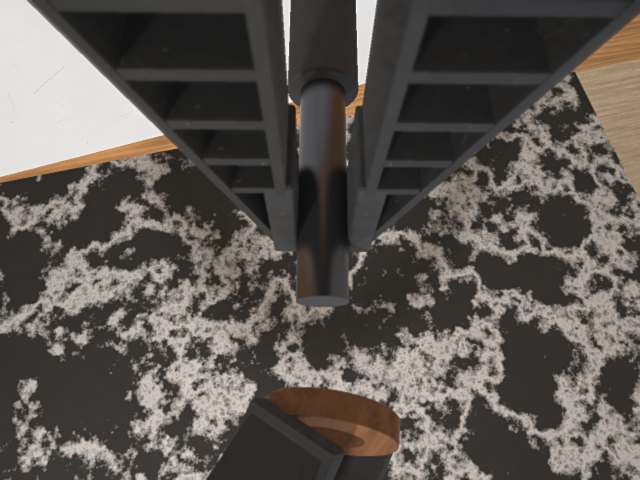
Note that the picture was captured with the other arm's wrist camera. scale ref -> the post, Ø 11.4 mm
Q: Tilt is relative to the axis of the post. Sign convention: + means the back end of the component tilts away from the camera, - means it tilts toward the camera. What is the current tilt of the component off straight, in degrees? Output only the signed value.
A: -16
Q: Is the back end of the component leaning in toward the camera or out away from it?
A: toward
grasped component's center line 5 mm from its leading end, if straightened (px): (331, 436)
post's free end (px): (322, 301)
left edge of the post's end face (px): (295, 301)
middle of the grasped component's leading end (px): (331, 410)
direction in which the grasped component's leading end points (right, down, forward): [0.16, -0.80, 0.58]
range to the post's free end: 9.9 cm
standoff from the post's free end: 22 mm
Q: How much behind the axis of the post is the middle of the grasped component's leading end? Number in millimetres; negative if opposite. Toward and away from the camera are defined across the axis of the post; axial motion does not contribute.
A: 5
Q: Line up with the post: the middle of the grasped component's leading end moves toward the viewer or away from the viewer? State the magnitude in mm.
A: toward, 5 mm
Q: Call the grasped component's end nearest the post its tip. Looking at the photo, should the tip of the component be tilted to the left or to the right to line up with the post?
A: To the left.
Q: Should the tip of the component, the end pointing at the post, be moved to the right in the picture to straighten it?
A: No
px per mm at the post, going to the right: 4.7
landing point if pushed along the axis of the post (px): (331, 306)
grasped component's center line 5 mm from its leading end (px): (328, 435)
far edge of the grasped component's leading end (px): (328, 427)
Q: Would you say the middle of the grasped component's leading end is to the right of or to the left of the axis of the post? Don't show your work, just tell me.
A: right
